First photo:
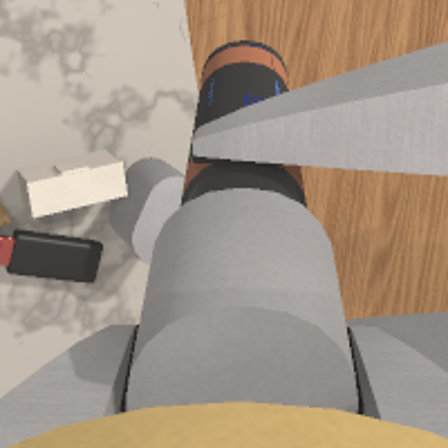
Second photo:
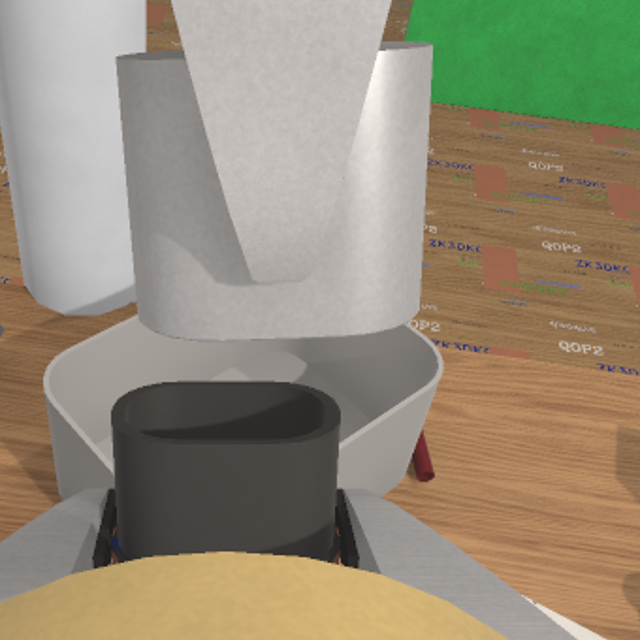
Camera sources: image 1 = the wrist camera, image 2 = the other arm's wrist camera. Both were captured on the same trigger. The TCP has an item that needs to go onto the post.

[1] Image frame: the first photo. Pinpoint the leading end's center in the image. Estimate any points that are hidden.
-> (242, 309)
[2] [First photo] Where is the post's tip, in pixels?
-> (242, 303)
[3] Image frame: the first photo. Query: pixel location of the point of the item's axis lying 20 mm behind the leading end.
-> (242, 387)
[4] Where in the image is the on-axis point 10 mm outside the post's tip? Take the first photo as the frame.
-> (242, 332)
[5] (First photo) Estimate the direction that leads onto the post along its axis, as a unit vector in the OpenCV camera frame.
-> [0.02, -0.32, 0.95]
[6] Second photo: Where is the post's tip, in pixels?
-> (225, 410)
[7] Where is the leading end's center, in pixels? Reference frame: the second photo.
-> (277, 306)
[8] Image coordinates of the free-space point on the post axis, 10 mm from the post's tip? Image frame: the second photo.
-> (225, 346)
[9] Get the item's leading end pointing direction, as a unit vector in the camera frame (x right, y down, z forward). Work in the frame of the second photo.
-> [0.04, 0.92, 0.40]
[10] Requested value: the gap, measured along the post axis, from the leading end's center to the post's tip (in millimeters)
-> 16 mm
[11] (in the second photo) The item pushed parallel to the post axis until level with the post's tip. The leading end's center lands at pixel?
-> (274, 410)
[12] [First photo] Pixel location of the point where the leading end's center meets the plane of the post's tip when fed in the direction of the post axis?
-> (242, 263)
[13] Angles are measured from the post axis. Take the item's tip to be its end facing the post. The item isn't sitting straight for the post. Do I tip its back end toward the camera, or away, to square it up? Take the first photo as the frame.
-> Toward
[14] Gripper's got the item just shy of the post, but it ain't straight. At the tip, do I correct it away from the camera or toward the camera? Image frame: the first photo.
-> Away
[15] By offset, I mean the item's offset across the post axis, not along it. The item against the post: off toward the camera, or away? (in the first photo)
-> toward the camera
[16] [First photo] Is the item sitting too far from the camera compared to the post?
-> No
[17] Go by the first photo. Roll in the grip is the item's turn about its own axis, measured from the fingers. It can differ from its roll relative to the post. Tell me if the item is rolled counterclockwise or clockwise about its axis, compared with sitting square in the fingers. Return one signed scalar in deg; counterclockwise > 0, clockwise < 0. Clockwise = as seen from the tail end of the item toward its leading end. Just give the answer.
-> 0.0
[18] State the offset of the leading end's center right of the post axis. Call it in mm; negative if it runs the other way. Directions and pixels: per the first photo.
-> 0
